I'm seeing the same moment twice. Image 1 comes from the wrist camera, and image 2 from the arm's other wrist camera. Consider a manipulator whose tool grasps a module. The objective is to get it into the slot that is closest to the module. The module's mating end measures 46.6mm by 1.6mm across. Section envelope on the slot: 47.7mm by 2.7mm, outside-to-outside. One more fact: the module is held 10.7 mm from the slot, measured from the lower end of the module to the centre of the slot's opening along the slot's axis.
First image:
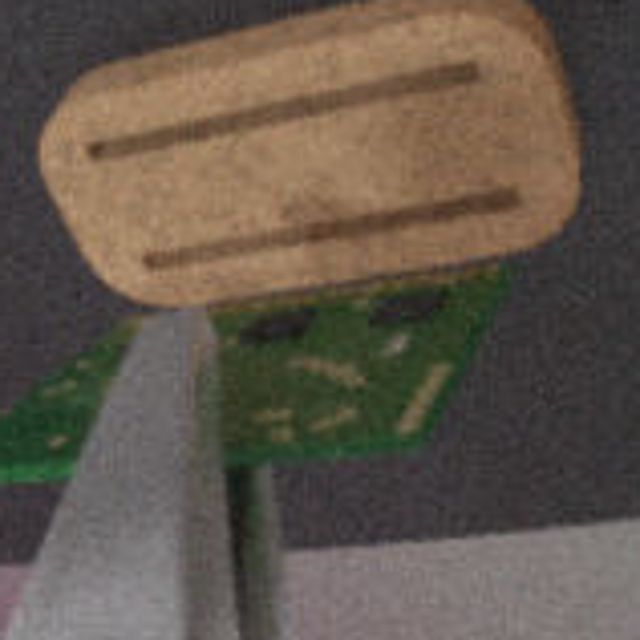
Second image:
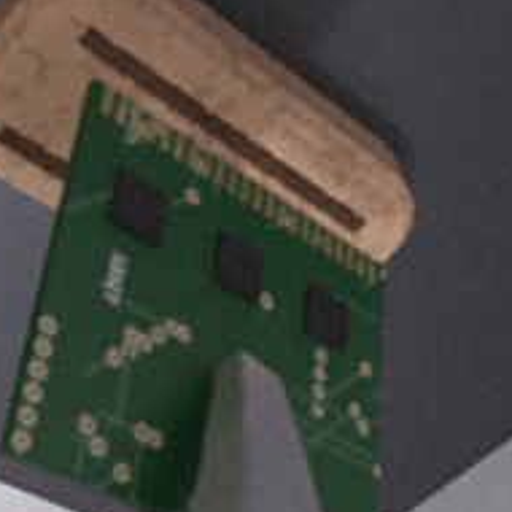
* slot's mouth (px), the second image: (234, 140)
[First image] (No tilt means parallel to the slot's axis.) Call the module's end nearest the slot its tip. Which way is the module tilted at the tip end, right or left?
Right
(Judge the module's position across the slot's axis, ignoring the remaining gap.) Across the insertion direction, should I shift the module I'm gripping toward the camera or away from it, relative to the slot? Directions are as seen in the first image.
I should shift it toward the camera.
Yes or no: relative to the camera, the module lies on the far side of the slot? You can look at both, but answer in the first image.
Yes
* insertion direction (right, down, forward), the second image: [-0.13, -0.64, 0.75]
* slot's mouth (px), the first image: (320, 233)
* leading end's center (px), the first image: (310, 298)
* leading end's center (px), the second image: (250, 182)
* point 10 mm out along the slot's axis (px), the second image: (245, 186)
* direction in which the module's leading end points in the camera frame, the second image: [0.10, -0.84, 0.54]
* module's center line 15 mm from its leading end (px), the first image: (263, 345)
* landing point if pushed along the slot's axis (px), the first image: (326, 240)
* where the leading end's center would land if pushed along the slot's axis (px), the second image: (238, 133)
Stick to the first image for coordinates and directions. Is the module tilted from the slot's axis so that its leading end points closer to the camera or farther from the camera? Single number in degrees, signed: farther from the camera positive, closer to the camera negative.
17.6
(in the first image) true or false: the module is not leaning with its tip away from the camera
false
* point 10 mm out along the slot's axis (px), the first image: (304, 286)
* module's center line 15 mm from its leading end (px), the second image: (237, 289)
